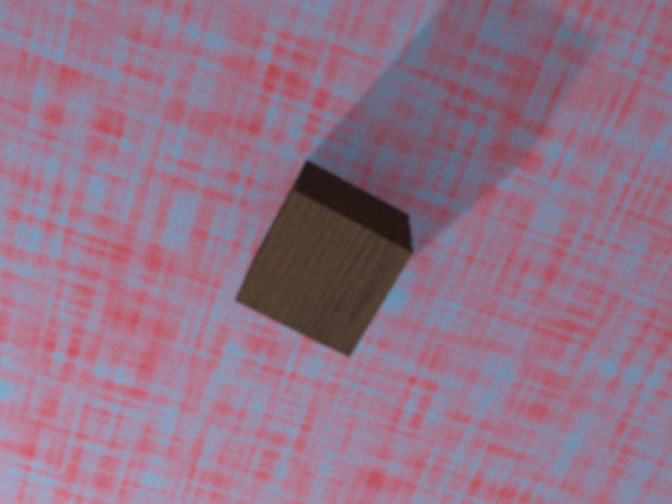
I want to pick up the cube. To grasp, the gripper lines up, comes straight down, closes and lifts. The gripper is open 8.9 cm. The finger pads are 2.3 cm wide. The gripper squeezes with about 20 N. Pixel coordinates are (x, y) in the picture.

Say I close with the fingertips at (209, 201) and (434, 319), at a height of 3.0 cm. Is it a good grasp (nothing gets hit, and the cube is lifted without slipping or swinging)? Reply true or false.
true
